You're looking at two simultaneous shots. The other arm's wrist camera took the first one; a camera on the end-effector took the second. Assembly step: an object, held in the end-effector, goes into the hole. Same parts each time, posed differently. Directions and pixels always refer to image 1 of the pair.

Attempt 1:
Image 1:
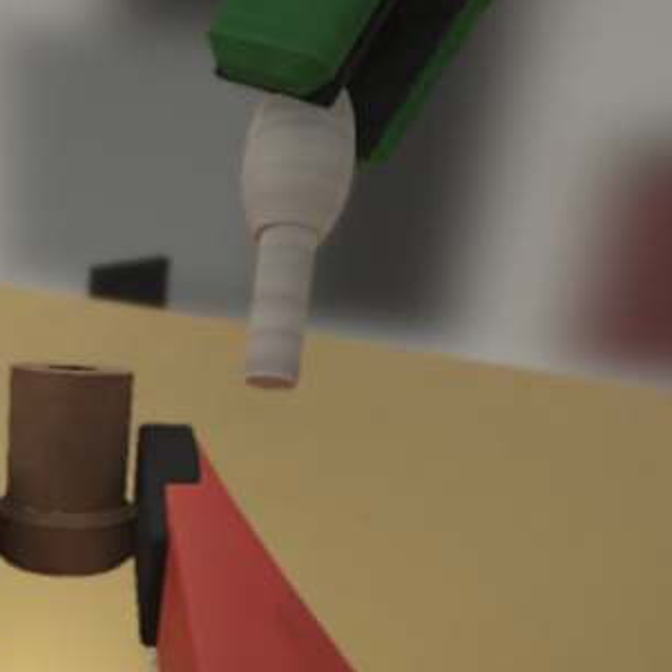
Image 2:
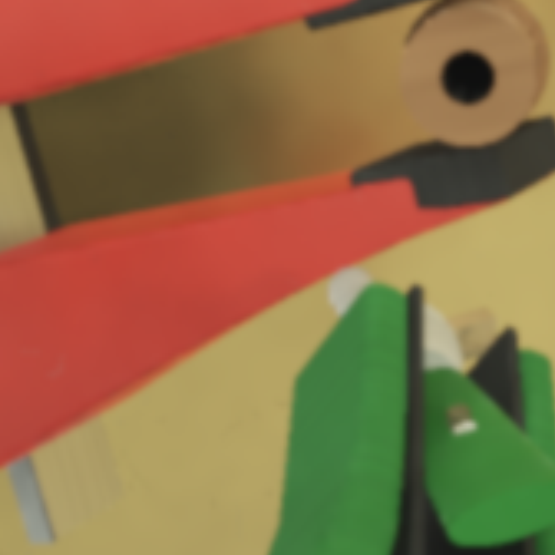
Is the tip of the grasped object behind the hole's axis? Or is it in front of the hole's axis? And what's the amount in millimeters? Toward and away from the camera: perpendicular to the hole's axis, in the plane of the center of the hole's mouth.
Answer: in front, 16 mm
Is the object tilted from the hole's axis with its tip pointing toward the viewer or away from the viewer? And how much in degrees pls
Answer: toward, 19 degrees
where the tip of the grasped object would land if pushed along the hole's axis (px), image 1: (269, 393)

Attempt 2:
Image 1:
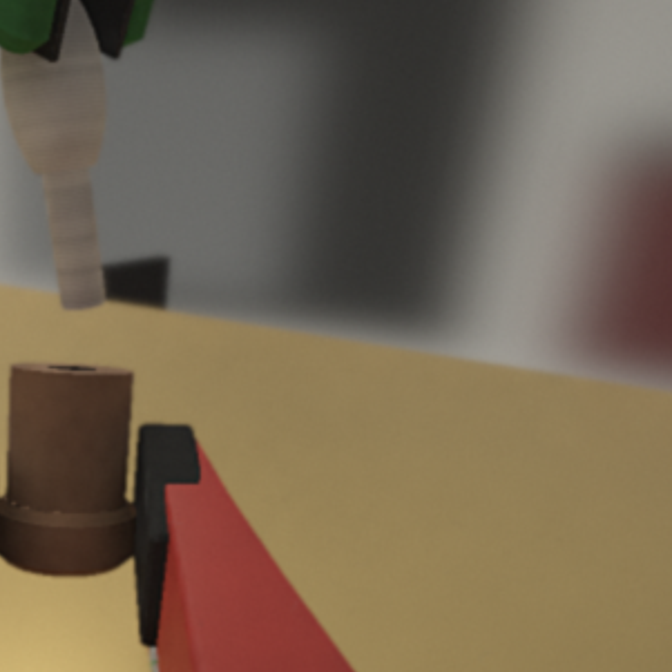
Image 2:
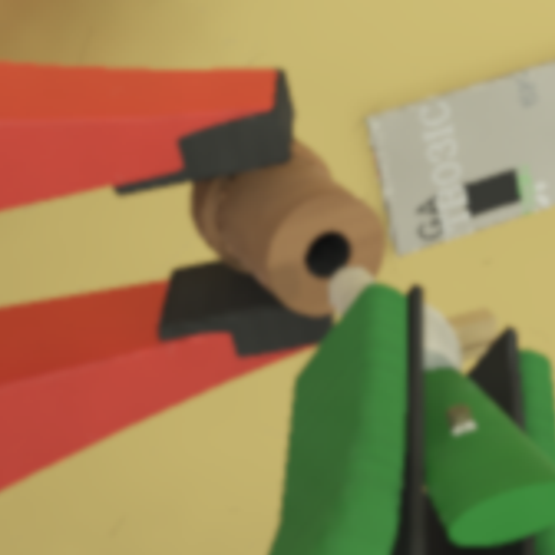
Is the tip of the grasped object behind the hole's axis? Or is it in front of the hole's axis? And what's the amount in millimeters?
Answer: in front, 1 mm
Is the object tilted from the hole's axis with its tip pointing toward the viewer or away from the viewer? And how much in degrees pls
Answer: away, 12 degrees
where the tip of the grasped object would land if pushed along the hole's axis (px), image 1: (80, 369)
